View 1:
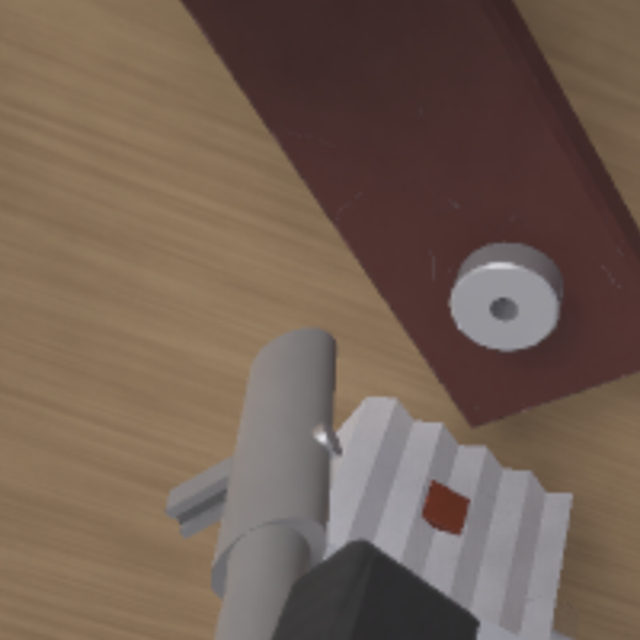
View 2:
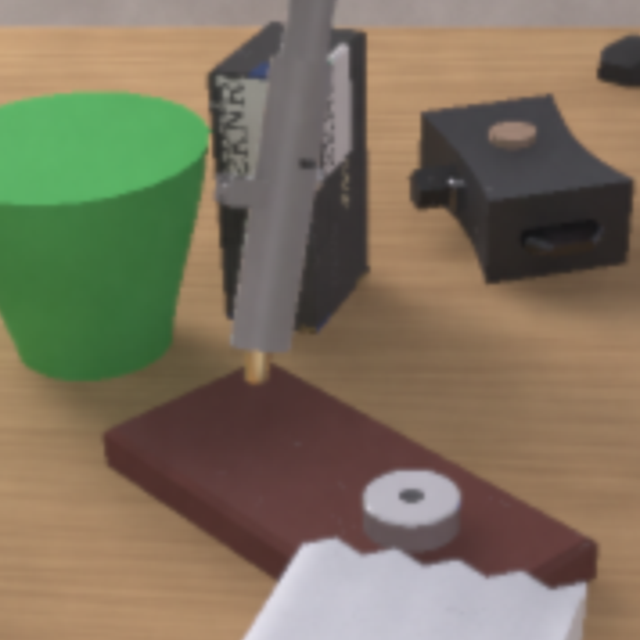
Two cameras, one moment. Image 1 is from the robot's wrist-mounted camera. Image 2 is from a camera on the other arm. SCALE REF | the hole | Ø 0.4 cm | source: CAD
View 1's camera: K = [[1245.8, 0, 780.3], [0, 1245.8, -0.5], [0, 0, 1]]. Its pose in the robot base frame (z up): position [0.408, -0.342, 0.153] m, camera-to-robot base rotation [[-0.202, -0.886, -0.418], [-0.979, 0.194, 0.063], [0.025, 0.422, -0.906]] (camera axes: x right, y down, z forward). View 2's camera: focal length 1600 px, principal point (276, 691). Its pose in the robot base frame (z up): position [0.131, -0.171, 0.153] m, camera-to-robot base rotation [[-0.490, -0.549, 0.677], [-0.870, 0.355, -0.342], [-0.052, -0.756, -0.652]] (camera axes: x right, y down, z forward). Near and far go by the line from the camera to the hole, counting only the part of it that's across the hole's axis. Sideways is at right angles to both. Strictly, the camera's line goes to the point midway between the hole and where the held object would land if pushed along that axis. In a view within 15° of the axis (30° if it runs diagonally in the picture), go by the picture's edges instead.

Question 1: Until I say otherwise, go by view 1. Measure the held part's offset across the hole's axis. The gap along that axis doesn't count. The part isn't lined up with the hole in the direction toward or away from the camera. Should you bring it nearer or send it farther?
Farther
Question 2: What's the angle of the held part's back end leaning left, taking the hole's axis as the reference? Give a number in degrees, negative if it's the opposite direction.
-10
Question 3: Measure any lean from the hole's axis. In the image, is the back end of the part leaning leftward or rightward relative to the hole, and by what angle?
Rightward, 10°
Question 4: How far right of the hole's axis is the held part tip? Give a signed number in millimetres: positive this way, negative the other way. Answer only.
-23.4
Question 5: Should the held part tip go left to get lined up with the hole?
no
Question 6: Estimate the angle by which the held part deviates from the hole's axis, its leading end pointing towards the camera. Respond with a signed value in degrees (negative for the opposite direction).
-20
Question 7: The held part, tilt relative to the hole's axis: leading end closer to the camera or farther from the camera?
farther
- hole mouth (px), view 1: (504, 309)
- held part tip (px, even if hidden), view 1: (296, 341)
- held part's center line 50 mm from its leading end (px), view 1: (265, 595)
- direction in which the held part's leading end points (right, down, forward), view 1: [-0.31, -0.17, 0.93]
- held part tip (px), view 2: (254, 381)
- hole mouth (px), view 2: (411, 495)
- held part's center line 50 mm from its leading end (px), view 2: (308, 22)
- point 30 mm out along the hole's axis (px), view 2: (412, 319)
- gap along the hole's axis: 18.9 mm
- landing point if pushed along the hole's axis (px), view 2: (262, 487)
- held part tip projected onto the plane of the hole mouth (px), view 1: (342, 247)
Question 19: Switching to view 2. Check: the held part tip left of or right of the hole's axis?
left
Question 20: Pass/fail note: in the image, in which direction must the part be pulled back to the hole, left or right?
Right
